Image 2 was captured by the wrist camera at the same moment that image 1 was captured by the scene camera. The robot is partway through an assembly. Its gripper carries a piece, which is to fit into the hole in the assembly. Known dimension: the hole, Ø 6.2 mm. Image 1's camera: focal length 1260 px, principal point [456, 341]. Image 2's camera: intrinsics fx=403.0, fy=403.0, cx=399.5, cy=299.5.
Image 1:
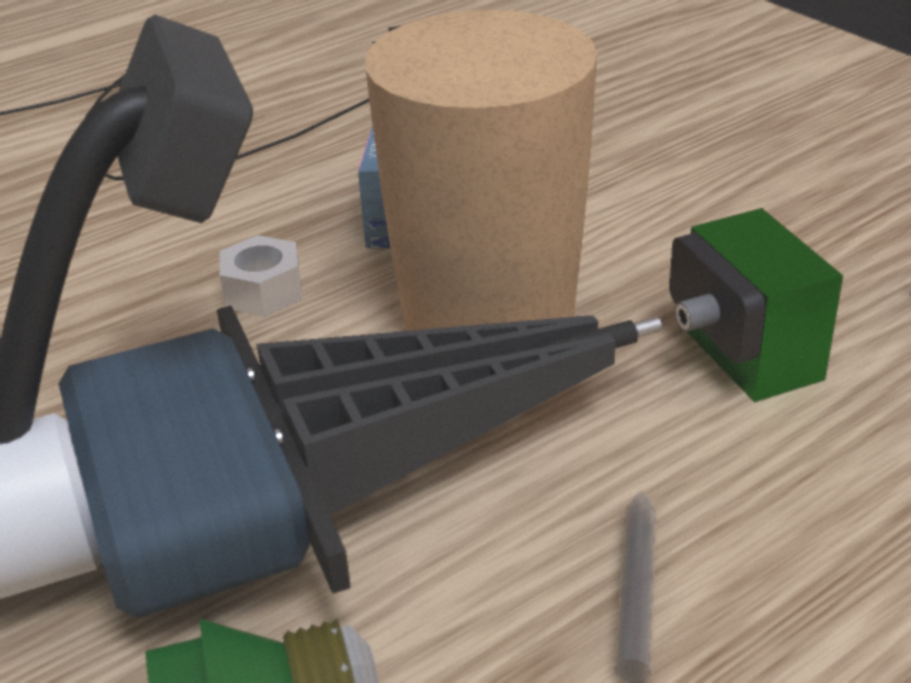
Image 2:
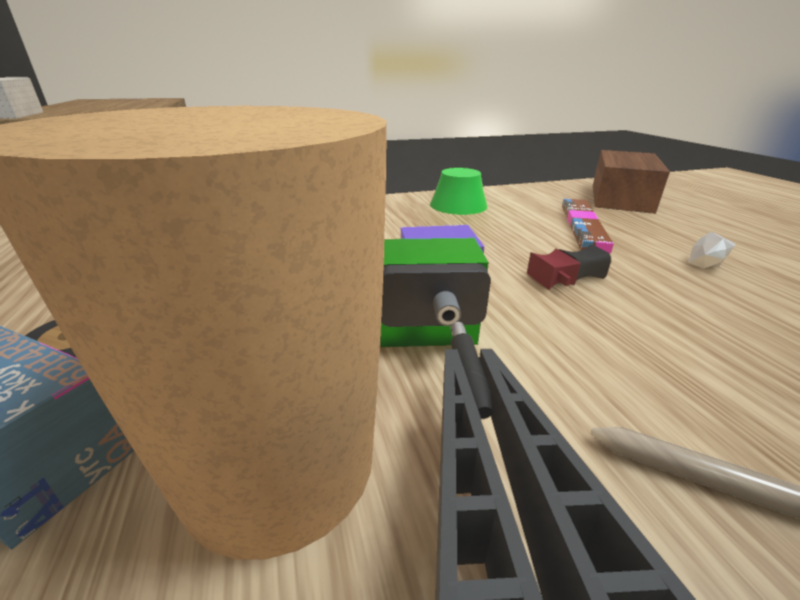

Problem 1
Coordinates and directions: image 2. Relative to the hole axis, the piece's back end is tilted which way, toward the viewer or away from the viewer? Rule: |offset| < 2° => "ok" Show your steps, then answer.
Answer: Tip at [456, 326]
30 mm back along its center line: [471, 374]
If it were straight, that would be at [471, 374]
The difference has a component of 0.0 px away from the viewer
At about 2.15 px/mm, that's 0.0 / 2.15 = 0.0 mm
Its back end leans asin(0.0 / 30) = 0° that way
Answer: ok

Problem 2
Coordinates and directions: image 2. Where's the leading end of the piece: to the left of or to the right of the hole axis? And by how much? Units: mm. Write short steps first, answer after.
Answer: Tip at [456, 326], hole at [448, 315]
Gap along the axis ≈ 10.5 mm
Pushed straight in, it lands at [452, 312]
Its miss has a component of 4.6 px to the right
Scale that way ≈ 2.3 px/mm
Offset = 4.6 / 2.3 = 2.0 mm
Answer: right, 2.0 mm
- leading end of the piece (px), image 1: [659, 323]
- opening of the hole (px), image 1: [682, 316]
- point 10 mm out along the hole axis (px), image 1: [658, 323]
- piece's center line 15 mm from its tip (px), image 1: [622, 334]
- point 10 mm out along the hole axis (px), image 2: [452, 328]
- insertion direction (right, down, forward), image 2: [-0.05, -0.51, 0.86]
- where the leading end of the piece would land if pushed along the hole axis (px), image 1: [685, 316]

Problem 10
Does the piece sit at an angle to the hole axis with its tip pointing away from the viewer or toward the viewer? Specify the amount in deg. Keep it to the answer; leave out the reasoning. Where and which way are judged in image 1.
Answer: 0°
